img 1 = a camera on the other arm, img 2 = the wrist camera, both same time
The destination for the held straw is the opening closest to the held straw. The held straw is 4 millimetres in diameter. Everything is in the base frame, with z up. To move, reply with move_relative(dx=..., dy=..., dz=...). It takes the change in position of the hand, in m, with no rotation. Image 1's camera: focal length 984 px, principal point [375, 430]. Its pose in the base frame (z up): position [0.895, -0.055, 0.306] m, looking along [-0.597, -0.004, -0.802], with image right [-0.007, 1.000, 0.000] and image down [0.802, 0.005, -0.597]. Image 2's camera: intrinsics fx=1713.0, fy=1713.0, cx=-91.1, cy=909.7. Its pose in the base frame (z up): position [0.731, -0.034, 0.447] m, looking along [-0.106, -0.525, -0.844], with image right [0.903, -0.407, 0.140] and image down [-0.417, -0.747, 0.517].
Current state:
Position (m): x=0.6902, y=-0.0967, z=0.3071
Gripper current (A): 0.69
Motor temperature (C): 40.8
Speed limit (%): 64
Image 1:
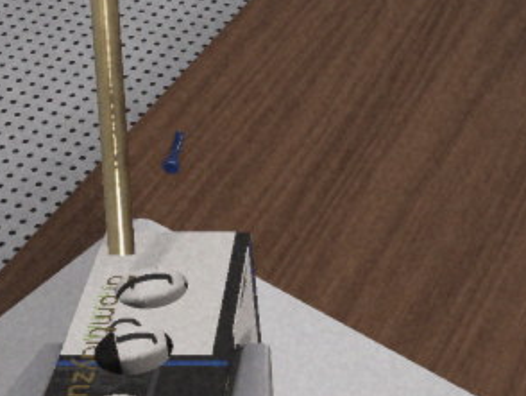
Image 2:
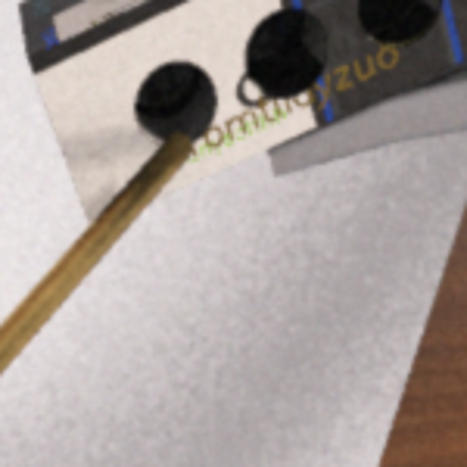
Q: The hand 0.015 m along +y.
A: move_relative(dx=0.0000, dy=0.0150, dz=0.0000)
